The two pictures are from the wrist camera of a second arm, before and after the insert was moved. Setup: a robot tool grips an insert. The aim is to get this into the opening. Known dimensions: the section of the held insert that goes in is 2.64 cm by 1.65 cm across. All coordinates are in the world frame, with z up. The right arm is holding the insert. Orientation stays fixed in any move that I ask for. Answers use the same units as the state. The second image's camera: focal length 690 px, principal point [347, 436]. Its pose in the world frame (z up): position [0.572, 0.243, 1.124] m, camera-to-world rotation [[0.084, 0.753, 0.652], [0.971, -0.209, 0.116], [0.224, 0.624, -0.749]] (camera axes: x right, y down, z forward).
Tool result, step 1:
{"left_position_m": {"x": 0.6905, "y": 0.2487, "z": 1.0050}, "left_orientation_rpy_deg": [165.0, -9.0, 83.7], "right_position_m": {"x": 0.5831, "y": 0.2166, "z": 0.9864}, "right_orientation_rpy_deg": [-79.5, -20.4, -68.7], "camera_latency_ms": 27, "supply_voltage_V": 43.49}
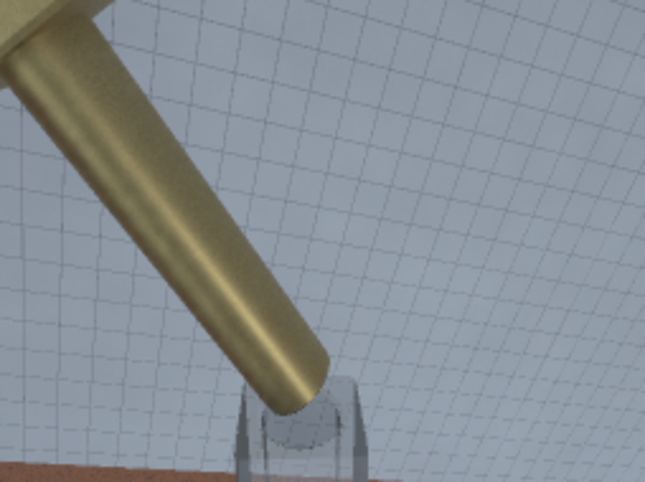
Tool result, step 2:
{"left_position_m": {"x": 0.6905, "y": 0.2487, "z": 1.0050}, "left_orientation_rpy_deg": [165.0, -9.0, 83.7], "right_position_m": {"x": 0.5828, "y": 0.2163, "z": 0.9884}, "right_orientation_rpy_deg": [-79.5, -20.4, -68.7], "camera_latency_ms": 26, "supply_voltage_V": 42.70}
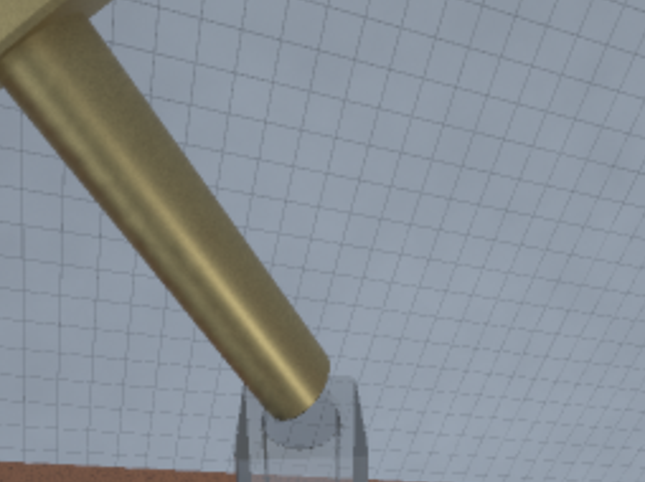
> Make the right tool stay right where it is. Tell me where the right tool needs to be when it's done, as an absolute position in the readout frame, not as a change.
{"x": 0.5828, "y": 0.2163, "z": 0.9884}
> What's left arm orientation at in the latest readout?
[165.0, -9.0, 83.7]
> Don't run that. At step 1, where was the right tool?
{"x": 0.5831, "y": 0.2166, "z": 0.9864}
